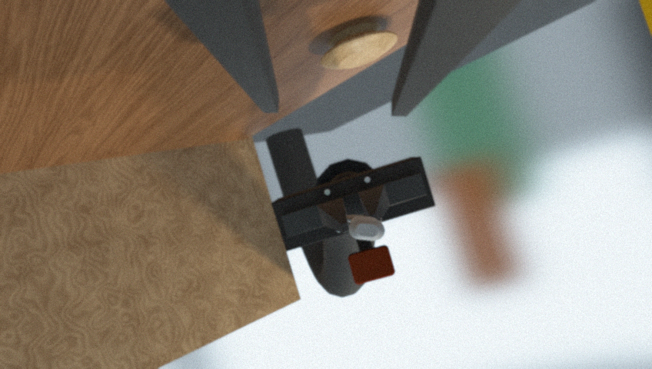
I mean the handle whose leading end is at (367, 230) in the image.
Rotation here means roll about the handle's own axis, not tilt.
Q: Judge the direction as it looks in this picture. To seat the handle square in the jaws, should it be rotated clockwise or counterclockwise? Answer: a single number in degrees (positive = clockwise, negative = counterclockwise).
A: -23

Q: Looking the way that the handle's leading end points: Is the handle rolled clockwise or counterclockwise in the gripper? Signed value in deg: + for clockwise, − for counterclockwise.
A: -23

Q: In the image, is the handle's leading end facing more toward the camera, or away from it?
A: Toward
